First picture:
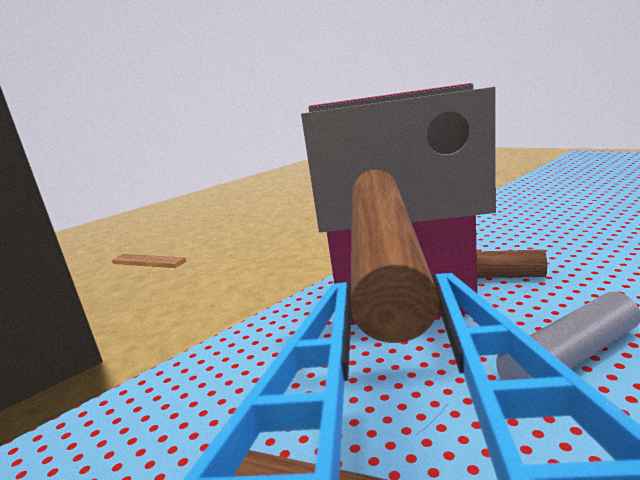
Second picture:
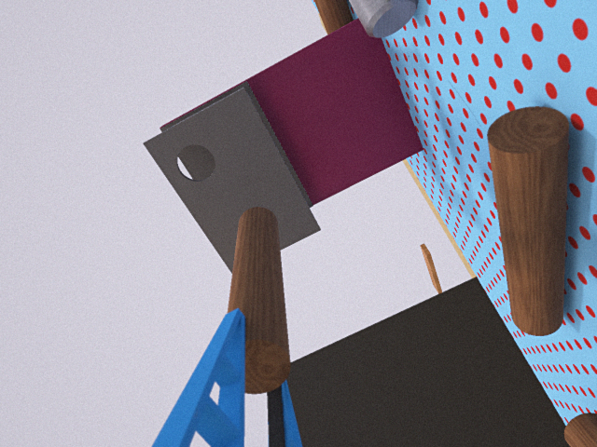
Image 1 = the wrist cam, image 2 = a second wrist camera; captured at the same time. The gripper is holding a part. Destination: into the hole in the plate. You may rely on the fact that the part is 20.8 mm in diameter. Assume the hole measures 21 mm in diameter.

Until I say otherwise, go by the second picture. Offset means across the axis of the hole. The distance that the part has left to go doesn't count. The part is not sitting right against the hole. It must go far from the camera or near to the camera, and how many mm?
Near to the camera, by 16 mm.
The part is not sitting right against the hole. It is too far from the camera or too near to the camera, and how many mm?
Too far from the camera, by 16 mm.
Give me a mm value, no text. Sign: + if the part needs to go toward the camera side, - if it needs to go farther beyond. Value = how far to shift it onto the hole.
16
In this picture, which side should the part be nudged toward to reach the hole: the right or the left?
It should be nudged toward the left.
